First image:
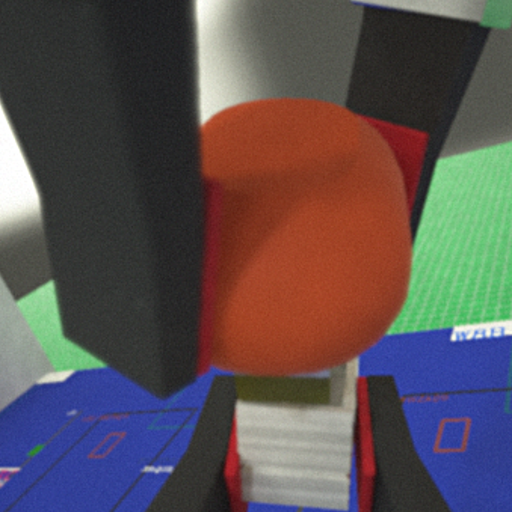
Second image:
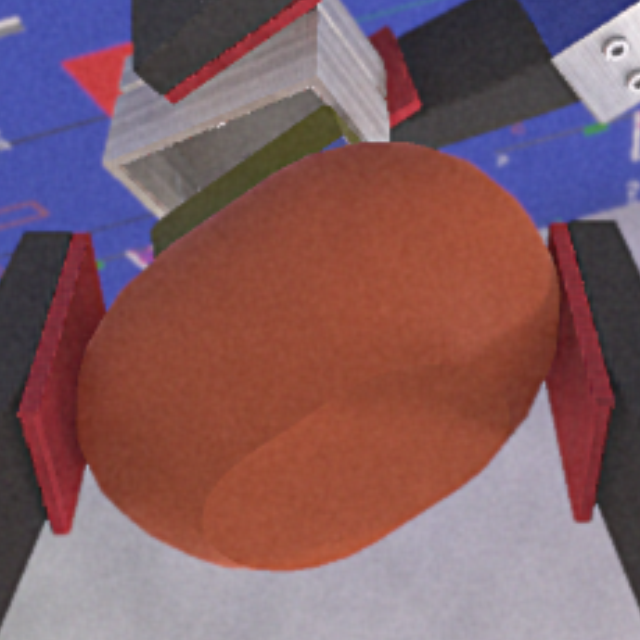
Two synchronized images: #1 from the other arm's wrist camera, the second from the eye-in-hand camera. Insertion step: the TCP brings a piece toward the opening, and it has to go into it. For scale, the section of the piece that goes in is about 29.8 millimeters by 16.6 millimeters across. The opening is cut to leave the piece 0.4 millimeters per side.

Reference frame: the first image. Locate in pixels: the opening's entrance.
(305, 361)

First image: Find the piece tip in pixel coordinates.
(291, 348)

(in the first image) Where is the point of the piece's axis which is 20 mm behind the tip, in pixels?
(286, 269)

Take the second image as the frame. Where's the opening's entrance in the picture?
(247, 167)

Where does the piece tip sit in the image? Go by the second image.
(271, 195)

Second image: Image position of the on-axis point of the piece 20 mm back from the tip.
(304, 300)

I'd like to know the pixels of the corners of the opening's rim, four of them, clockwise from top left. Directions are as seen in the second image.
(122, 167), (311, 89), (372, 167), (192, 235)

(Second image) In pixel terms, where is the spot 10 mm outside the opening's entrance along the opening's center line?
(243, 223)

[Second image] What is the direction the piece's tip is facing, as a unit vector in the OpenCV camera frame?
[-0.27, -0.54, 0.80]

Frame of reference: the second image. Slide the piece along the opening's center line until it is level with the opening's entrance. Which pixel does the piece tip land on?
(272, 172)

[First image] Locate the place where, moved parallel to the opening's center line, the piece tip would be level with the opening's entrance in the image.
(291, 367)

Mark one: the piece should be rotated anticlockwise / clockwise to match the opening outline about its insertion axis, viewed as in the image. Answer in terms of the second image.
clockwise

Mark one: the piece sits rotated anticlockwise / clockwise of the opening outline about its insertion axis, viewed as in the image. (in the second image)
anticlockwise

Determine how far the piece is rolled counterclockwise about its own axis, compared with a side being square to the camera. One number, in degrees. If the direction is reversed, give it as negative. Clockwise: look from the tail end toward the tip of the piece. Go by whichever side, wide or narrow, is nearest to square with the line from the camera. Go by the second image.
22

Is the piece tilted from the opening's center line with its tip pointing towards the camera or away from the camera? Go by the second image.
away

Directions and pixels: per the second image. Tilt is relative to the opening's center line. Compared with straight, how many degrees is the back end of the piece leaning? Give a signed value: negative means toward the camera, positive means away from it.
-9°

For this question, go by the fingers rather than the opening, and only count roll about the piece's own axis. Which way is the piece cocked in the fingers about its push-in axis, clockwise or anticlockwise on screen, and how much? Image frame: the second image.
anticlockwise, 32°

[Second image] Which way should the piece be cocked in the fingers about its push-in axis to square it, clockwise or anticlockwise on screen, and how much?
clockwise, 32°

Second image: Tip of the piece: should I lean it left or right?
Right.

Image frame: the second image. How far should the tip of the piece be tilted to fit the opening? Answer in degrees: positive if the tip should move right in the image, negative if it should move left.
+14°

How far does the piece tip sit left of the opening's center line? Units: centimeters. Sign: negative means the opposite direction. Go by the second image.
-0.36

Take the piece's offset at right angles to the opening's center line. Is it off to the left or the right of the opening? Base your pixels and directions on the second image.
right

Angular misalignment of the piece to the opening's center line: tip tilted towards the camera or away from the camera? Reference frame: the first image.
away
